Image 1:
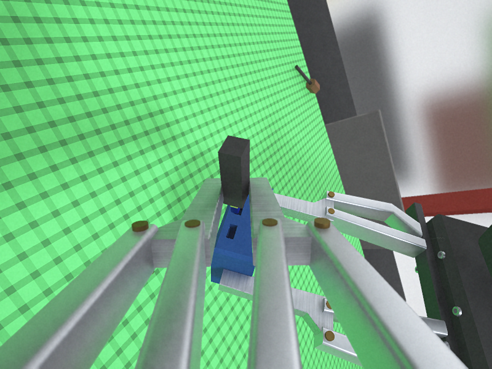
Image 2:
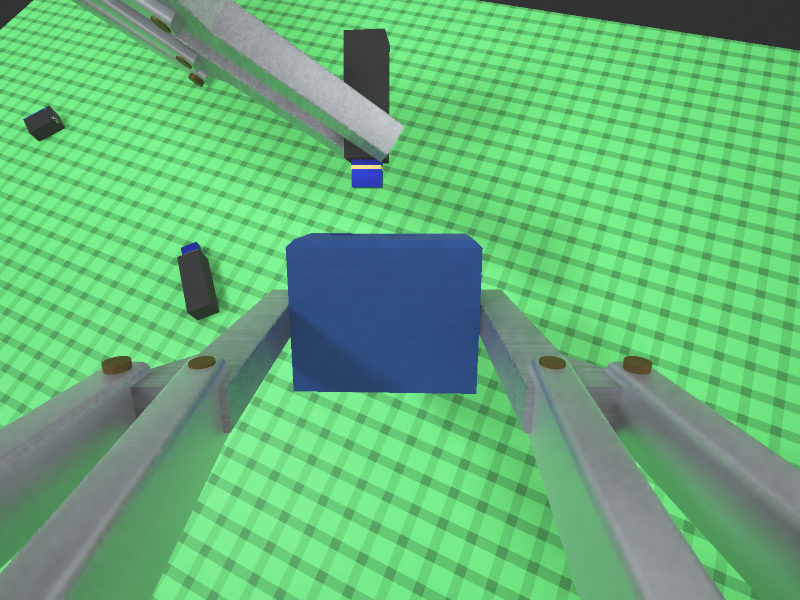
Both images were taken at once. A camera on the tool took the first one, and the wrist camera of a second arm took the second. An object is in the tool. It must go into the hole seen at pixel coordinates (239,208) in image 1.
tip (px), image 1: (237, 207)
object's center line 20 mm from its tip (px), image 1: (235, 180)
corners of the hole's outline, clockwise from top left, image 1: (237, 201), (244, 203), (240, 215), (233, 213)
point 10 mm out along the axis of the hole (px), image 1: (240, 197)
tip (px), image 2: (367, 187)
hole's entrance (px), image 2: (398, 234)
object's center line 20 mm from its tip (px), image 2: (367, 115)
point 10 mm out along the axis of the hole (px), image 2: (399, 200)
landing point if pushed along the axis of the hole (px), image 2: (367, 234)
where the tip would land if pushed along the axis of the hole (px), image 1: (235, 221)

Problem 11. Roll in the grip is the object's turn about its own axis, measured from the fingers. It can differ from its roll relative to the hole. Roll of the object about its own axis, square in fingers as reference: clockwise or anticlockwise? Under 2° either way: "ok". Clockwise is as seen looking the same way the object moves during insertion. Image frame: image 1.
clockwise

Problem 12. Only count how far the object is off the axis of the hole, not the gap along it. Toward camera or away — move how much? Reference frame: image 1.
9 mm away from the camera.

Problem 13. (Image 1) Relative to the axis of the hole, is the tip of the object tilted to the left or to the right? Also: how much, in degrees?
6° right

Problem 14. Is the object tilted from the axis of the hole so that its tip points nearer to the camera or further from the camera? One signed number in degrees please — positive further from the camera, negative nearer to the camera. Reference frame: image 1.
-1

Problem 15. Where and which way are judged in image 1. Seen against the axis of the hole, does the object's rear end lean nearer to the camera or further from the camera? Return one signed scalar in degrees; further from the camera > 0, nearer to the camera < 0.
+1

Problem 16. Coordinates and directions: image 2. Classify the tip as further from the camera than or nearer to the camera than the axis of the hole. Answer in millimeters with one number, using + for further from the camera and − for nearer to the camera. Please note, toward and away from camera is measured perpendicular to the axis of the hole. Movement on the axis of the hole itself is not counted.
0

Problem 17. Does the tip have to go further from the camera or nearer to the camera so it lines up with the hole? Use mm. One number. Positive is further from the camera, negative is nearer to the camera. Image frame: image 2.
0
